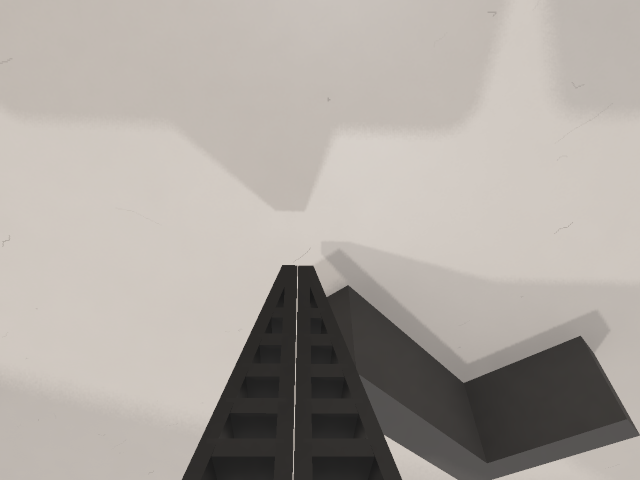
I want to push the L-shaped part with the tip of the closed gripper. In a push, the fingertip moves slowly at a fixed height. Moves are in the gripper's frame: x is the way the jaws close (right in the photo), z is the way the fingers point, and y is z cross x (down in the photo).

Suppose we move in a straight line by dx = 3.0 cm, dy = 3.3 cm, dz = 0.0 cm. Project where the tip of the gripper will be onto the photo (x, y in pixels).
[393, 348]

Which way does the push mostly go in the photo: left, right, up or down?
right

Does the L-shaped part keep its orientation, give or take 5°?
Yes.
